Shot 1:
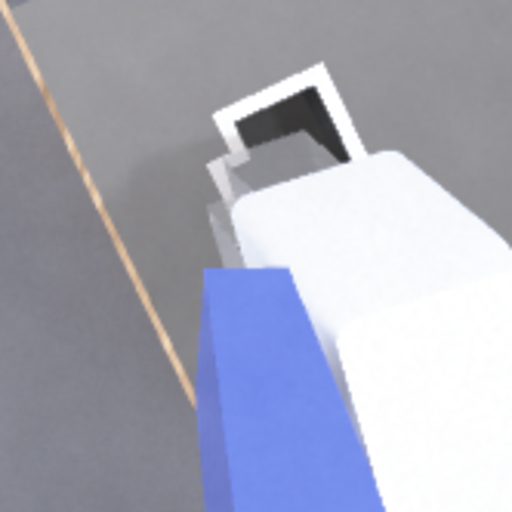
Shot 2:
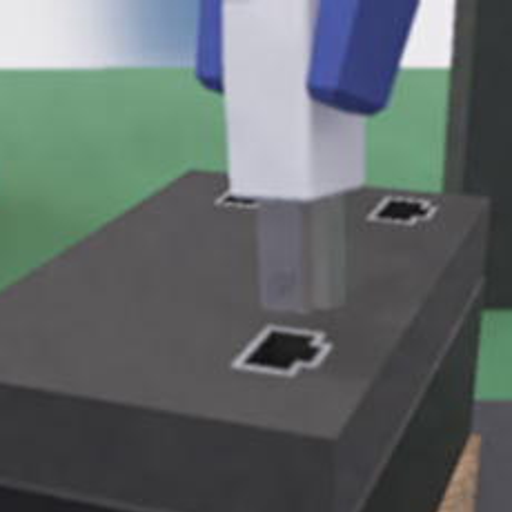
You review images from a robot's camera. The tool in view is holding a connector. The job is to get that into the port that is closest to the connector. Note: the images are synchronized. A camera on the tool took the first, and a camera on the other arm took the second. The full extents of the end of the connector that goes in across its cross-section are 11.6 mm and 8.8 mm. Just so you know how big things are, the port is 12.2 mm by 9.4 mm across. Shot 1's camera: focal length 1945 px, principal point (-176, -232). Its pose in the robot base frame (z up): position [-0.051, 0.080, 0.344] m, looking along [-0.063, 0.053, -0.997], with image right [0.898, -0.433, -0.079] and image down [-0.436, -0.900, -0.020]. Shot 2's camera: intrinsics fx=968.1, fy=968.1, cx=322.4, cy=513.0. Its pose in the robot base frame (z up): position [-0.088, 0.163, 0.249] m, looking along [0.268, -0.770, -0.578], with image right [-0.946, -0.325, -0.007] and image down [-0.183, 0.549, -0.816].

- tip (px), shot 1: (283, 214)
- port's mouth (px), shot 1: (307, 172)
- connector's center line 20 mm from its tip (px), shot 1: (368, 310)
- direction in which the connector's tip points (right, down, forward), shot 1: [-0.04, -0.08, 1.00]
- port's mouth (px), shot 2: (279, 349)
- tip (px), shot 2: (302, 303)
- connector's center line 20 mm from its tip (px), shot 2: (298, 153)
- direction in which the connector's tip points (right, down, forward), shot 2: [0.02, 0.90, 0.44]
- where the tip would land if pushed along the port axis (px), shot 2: (303, 352)
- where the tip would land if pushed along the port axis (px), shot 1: (268, 194)

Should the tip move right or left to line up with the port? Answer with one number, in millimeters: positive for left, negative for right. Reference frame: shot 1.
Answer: -3

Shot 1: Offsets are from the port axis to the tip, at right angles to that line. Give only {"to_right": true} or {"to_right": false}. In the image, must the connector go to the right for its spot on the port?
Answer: {"to_right": true}

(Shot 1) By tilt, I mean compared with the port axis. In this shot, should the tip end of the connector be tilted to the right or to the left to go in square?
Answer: It should be tilted to the right.

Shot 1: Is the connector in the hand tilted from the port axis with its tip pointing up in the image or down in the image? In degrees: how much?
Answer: 6° up

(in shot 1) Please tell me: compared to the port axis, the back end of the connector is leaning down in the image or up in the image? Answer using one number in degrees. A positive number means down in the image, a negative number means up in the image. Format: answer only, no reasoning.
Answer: +6

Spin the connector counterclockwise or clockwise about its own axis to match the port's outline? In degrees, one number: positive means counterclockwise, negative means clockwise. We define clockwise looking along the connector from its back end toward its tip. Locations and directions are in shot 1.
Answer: +9

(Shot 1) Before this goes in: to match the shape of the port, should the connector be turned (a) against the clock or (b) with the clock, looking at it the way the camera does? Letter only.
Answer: a

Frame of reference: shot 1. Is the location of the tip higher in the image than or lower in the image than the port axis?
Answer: lower
